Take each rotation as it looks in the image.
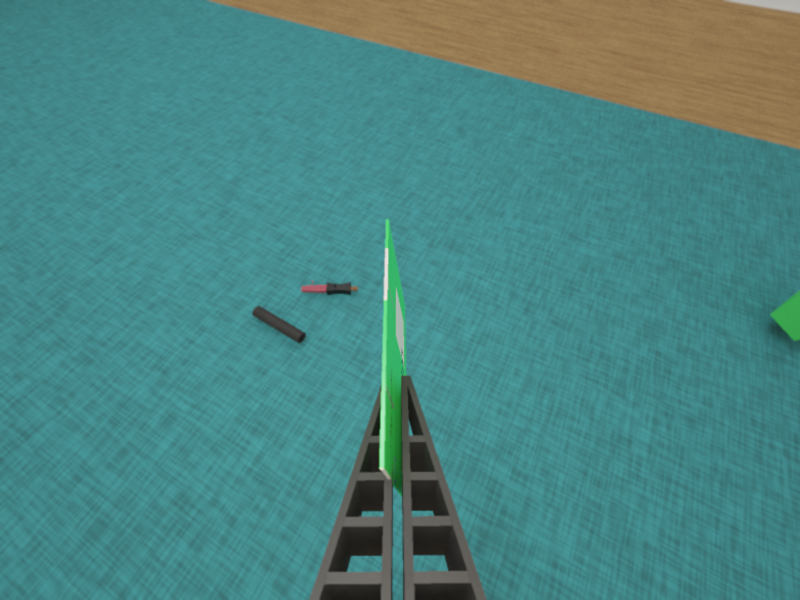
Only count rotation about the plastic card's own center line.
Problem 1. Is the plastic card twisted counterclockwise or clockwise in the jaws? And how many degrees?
7 degrees counterclockwise
